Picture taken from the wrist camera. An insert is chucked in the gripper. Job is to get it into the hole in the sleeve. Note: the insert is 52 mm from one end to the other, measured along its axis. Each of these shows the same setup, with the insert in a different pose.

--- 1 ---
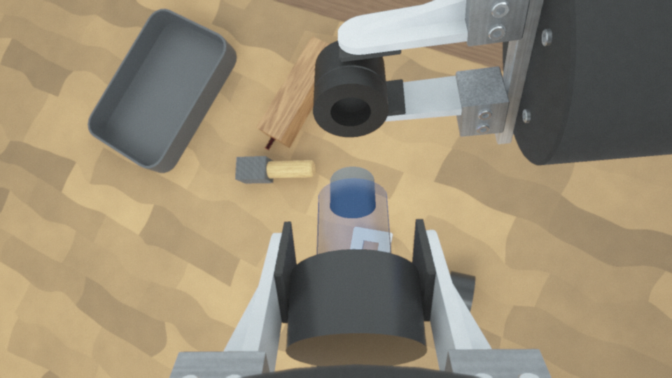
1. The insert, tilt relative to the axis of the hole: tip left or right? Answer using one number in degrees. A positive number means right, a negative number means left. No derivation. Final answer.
0

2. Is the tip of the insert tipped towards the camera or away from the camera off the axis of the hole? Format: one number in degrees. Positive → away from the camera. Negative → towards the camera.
0

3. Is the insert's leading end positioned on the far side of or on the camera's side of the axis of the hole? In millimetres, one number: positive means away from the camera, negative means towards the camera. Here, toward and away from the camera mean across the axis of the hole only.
0.0
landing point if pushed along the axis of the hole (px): [350, 112]

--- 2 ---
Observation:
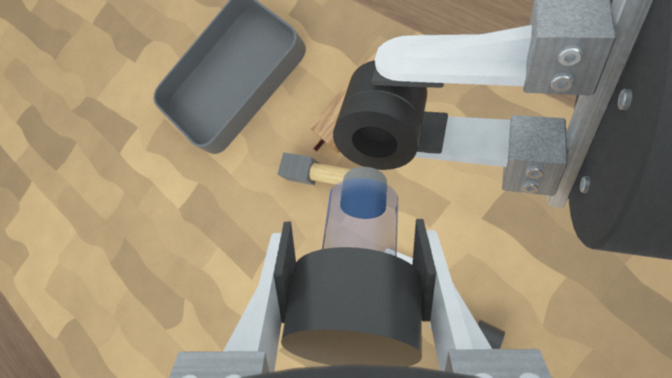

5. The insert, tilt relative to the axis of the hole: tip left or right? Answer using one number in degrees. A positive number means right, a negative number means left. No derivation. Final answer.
-8

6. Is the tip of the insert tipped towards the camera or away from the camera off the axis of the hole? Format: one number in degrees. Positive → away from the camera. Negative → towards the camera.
1

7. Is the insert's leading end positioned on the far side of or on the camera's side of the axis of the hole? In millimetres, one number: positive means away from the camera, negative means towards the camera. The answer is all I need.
8.1
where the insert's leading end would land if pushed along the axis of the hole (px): [370, 158]

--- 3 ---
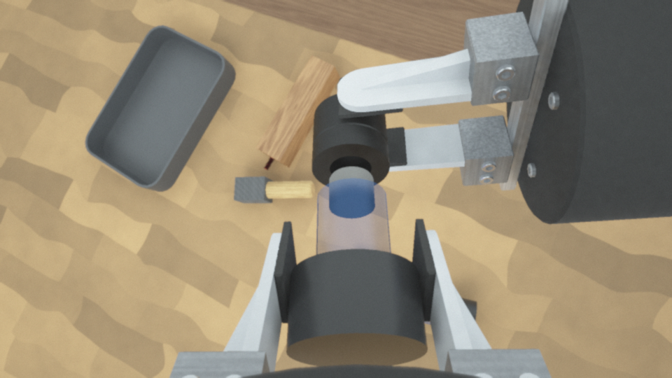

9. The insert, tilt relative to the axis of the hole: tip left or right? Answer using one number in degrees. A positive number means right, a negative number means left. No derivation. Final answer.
0

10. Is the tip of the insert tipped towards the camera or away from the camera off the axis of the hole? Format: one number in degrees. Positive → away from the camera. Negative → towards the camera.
0

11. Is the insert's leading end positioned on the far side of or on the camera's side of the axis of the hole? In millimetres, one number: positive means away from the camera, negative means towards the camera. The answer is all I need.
-7.5
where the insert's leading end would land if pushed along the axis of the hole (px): [350, 155]

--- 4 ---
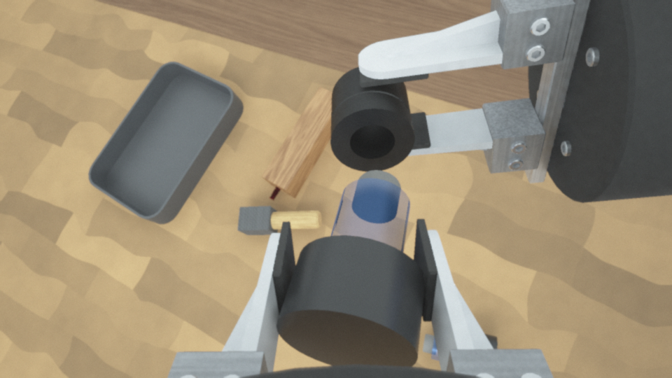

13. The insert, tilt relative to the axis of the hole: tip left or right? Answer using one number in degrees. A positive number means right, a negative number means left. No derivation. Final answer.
12

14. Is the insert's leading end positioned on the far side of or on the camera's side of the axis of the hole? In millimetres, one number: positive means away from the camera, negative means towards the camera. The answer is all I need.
9.3
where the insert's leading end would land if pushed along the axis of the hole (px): [377, 163]

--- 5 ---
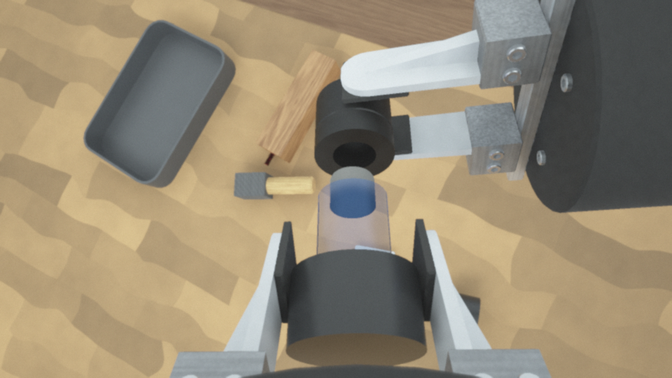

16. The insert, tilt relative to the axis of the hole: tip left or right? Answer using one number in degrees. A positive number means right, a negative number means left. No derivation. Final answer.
0

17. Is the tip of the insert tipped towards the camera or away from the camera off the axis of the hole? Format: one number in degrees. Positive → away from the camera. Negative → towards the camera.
0

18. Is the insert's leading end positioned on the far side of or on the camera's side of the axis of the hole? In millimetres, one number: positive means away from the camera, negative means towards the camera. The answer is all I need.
-1.4
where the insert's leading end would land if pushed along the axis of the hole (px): [351, 153]

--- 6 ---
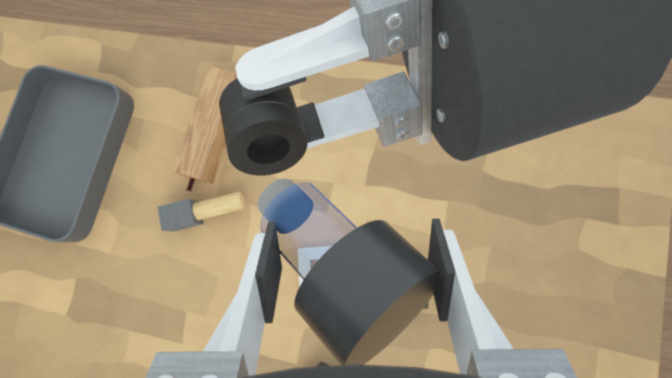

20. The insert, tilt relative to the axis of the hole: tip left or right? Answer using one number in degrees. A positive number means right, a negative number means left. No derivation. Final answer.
-24

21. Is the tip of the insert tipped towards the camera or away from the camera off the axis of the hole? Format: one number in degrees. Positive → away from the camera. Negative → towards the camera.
1

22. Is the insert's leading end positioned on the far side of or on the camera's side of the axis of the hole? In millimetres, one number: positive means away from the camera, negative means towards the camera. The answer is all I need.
0.9
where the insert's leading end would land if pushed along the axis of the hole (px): [265, 152]

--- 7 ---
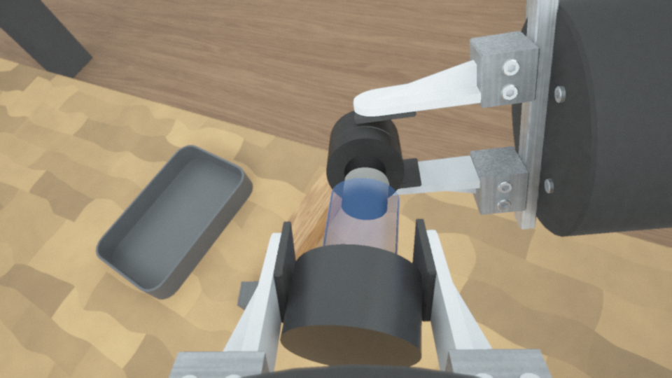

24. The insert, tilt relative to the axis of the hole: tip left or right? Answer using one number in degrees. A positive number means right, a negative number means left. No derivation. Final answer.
6

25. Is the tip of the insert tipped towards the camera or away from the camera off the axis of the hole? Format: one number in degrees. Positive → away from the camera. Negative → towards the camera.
-19

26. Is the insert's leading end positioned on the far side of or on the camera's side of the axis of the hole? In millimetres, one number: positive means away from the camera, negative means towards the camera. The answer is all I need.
-3.7
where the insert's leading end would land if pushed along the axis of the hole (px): [366, 163]
